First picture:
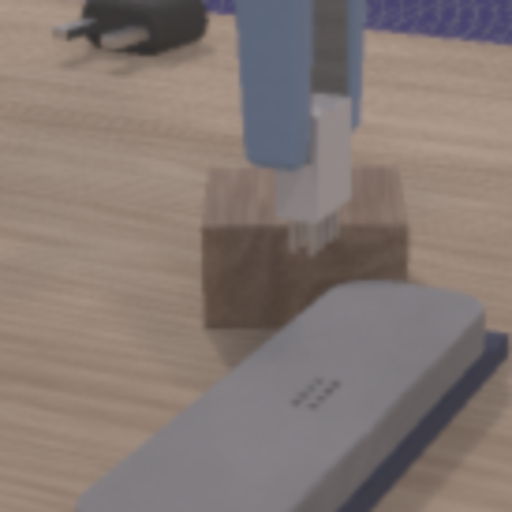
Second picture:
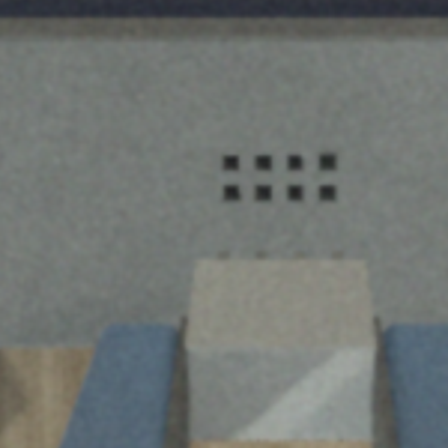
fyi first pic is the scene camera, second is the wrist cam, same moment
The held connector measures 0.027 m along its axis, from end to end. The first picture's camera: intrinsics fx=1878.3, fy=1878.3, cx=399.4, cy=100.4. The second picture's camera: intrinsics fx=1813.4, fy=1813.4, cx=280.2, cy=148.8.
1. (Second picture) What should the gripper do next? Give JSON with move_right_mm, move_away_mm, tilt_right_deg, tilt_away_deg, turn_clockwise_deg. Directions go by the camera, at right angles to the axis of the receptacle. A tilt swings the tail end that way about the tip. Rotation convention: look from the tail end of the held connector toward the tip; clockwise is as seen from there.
{"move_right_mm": 0.0, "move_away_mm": 0.2, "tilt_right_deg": 0, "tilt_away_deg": 0, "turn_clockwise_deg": 0}
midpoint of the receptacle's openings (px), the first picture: [315, 393]
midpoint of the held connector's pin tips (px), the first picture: [314, 244]
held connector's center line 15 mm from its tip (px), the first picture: [314, 167]
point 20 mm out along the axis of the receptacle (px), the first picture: [314, 295]
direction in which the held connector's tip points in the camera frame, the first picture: [-0.01, 0.96, 0.27]
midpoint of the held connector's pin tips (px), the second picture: [280, 274]
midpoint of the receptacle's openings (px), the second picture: [279, 178]
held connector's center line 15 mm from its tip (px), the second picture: [280, 336]
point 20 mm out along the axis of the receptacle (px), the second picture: [280, 240]
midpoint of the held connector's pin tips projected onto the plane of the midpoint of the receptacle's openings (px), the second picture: [279, 176]
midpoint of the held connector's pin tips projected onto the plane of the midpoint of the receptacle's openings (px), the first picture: [316, 393]
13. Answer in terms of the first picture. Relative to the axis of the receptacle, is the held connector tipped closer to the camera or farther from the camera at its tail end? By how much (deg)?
0°
